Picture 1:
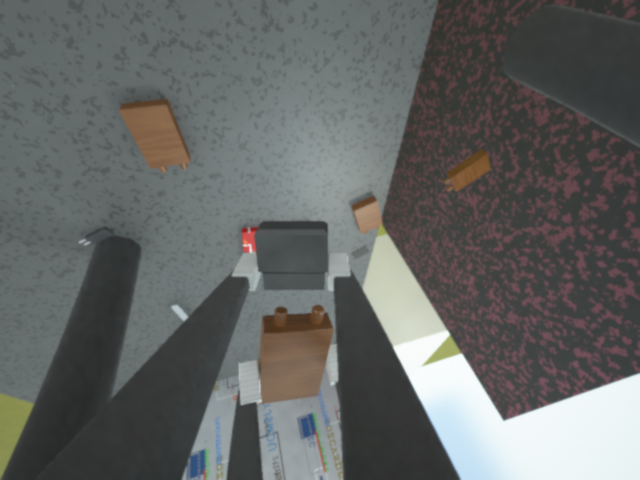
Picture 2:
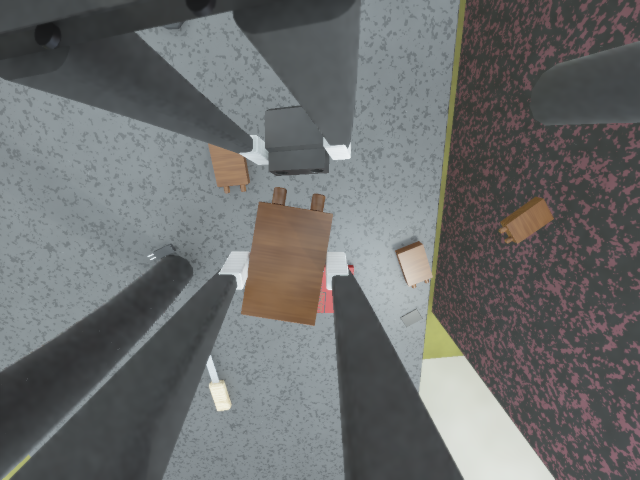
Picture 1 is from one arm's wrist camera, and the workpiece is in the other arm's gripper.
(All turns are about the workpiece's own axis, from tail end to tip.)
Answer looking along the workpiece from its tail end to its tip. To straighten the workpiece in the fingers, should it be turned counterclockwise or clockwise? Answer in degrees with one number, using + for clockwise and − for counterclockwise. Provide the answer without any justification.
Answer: 0

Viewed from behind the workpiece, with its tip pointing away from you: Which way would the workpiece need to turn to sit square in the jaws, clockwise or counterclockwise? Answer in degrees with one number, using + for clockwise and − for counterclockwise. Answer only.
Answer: 0
